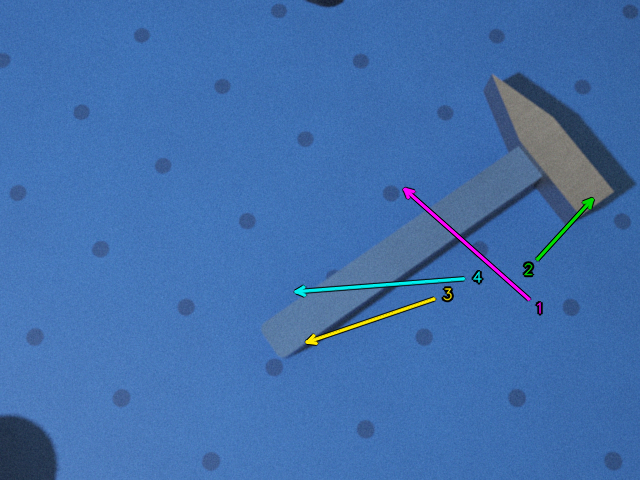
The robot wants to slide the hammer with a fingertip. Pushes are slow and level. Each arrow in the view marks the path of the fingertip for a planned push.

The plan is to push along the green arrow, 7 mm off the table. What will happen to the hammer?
It slides, and turns counterclockwise by about 30° (seen from above).

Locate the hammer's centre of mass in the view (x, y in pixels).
[531, 167]
